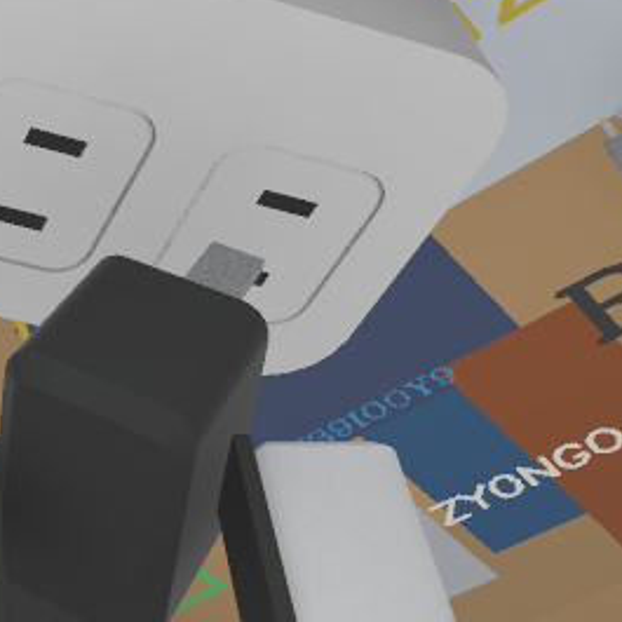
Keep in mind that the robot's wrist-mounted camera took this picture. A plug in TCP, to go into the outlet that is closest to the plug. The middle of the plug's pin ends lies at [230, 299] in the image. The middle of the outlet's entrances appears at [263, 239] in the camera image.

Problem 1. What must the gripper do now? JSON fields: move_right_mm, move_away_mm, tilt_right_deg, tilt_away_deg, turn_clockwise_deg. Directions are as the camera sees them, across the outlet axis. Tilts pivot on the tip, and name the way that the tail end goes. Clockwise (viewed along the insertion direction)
{"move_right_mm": 5.7, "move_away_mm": 2.9, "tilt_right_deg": 26, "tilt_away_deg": 23, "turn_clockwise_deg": 19}
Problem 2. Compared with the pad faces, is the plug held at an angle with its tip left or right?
Right
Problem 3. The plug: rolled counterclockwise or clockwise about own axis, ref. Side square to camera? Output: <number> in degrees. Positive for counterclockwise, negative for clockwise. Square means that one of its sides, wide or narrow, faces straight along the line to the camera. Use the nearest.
20
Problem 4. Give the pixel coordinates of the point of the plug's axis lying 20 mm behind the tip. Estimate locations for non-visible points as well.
[164, 389]
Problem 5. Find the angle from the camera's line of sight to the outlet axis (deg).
46
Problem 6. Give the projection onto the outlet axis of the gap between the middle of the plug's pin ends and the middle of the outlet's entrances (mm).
11.0
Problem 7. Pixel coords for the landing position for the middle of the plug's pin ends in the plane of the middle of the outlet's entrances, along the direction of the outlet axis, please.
[213, 234]
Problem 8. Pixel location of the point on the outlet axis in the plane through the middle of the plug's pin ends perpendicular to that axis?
[282, 304]
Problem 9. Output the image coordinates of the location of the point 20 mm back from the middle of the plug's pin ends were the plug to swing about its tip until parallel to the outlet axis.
[266, 438]
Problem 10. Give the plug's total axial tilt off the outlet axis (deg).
34
